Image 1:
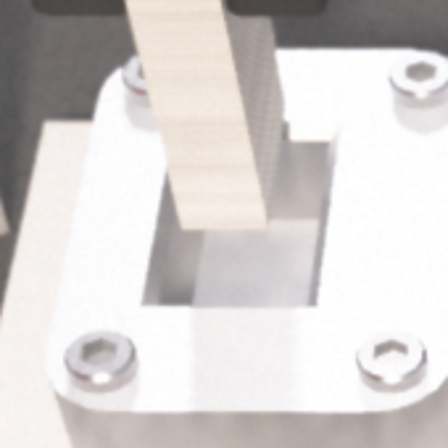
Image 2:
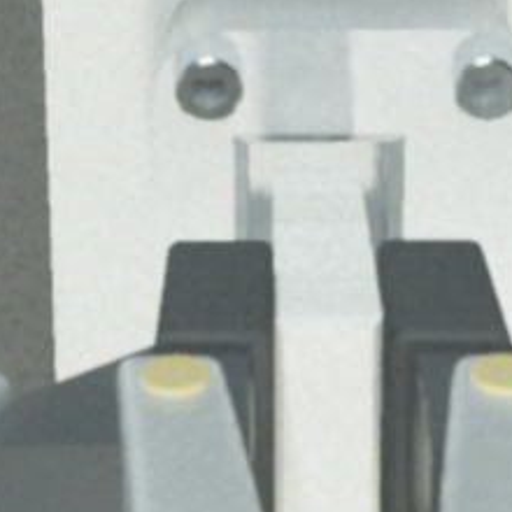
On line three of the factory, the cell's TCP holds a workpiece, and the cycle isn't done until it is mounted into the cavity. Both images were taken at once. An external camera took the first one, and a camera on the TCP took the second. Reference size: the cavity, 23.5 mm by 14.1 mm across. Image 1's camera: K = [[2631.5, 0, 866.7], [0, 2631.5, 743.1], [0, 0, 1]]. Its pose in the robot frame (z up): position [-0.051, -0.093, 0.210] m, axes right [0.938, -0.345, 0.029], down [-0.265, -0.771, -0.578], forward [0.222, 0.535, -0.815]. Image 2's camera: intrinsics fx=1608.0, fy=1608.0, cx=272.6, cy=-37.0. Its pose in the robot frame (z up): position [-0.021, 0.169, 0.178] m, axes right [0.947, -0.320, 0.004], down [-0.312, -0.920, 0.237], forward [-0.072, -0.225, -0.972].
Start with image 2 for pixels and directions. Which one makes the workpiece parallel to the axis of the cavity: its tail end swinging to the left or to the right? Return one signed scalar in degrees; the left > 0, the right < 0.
0
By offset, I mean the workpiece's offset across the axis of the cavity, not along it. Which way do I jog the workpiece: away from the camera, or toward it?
away
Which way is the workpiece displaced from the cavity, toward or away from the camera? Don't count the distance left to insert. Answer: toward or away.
toward
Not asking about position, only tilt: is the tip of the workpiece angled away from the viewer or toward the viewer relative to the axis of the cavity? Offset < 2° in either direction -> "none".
none
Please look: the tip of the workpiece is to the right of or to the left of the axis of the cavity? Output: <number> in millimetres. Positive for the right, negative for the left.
0
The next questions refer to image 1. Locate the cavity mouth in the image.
[243, 211]
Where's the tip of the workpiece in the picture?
[236, 170]
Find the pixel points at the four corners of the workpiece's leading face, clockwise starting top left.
[210, 113], [280, 113], [263, 229], [190, 228]
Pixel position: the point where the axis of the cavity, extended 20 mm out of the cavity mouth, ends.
[208, 48]
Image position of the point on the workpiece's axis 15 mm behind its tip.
[209, 47]
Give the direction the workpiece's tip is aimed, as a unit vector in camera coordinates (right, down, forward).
[-0.03, 0.58, 0.82]
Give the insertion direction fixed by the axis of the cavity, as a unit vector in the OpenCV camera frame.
[-0.03, 0.58, 0.82]
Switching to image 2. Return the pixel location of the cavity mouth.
[318, 258]
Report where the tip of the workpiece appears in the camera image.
[314, 248]
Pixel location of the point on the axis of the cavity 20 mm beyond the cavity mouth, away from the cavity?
[325, 354]
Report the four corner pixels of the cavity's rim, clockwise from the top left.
[247, 147], [391, 147], [387, 366], [248, 366]
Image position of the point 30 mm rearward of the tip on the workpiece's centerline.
[326, 404]
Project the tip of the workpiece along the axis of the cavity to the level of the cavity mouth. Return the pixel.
[313, 235]
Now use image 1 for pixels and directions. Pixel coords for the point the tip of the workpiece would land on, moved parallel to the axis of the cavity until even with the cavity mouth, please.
[241, 193]
